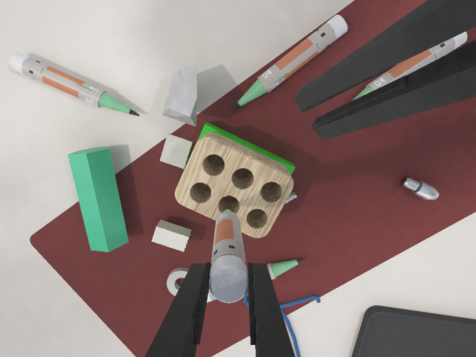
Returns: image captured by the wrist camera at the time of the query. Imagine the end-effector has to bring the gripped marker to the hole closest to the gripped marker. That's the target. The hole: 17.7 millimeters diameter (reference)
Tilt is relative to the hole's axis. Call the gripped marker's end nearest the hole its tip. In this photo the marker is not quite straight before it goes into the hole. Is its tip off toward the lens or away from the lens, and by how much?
Away from the lens, 7°

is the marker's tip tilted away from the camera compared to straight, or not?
yes

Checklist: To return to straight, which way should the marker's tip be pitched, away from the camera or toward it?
The tip should be pitched 7° toward the camera.

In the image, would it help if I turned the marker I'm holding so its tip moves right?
Yes

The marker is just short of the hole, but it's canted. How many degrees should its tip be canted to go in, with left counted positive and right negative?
-2°

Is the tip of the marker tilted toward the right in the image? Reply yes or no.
no
